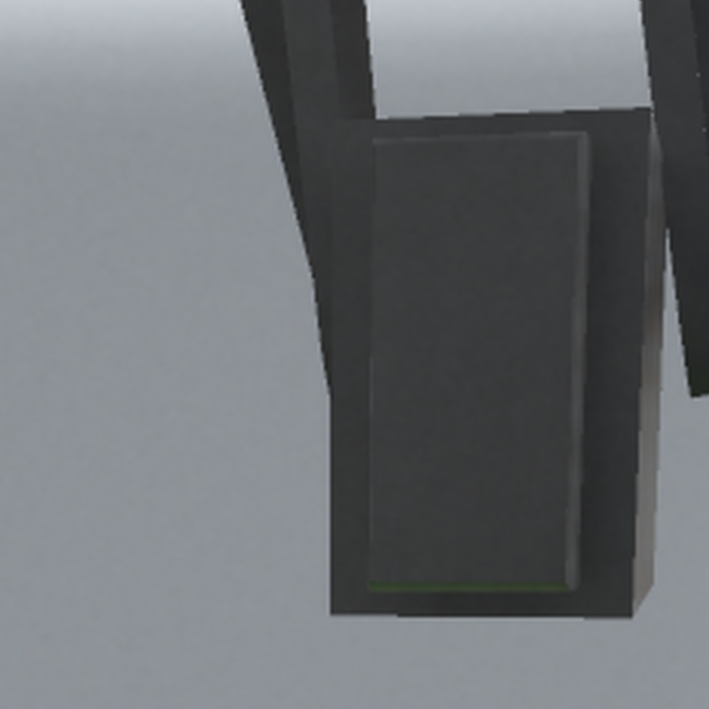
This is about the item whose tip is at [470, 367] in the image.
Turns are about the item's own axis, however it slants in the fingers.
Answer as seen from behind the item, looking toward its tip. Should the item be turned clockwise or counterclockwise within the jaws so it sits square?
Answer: clockwise

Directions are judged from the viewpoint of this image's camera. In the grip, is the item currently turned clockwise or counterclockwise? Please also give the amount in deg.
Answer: 9.6° clockwise
